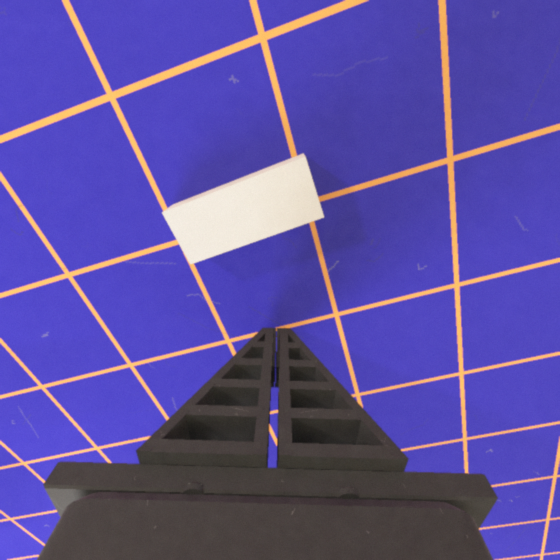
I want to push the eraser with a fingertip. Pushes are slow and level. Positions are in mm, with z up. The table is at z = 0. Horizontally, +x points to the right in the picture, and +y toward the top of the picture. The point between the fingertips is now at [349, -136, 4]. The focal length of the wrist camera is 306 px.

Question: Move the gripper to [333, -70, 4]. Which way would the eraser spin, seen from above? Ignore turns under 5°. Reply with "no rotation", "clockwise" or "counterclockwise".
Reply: clockwise

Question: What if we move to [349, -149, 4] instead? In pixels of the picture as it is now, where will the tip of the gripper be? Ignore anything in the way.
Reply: [276, 360]
